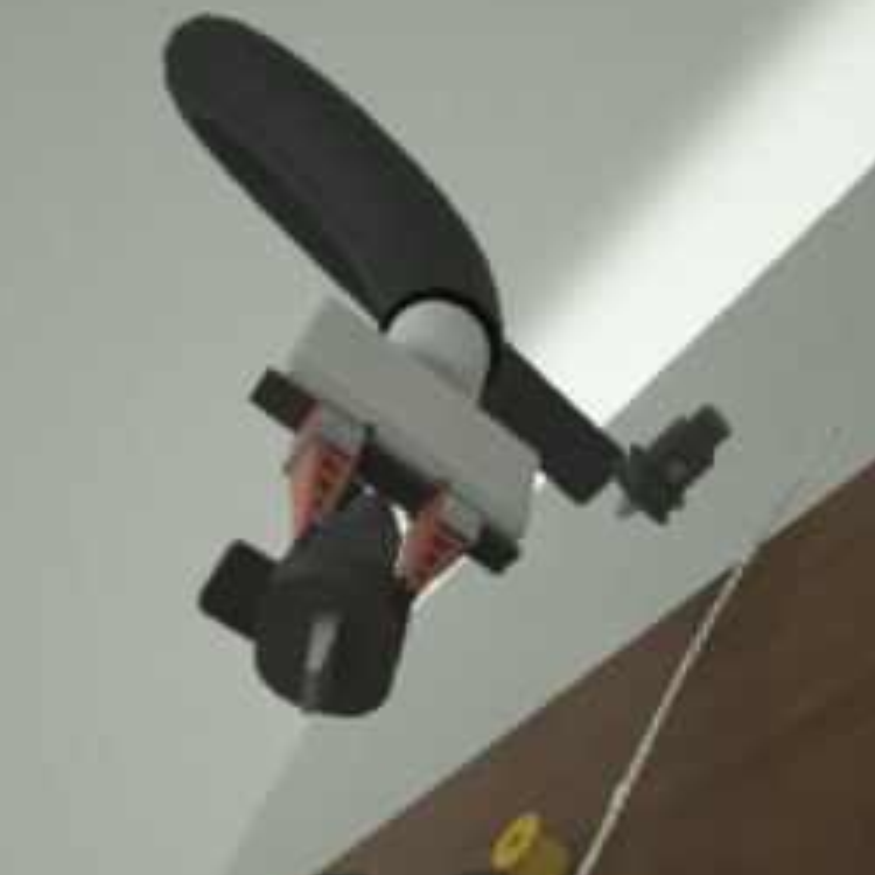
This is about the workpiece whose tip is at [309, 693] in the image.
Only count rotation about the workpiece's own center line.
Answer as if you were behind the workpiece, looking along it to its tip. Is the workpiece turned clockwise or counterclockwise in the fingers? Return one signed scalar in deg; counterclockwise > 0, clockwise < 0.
-25

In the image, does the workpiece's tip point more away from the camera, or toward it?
toward
